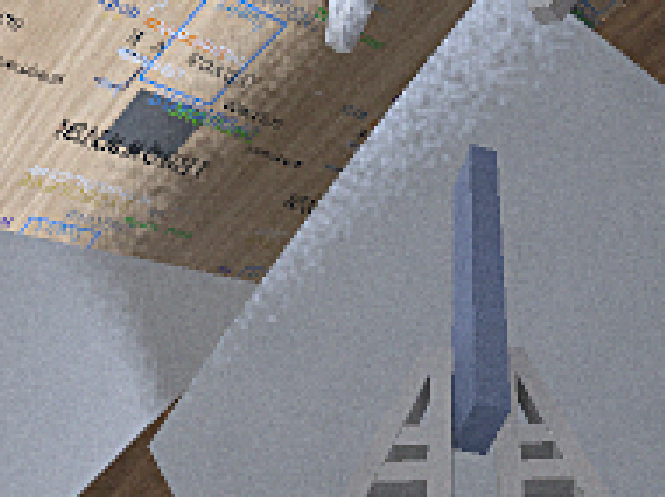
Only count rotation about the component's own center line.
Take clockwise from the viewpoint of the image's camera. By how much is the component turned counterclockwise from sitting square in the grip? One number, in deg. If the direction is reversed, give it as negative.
-19

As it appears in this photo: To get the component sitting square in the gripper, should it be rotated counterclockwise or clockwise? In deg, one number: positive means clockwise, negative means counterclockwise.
-19

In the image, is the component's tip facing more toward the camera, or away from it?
away

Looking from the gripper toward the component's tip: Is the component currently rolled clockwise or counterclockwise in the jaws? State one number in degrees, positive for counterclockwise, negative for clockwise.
-19
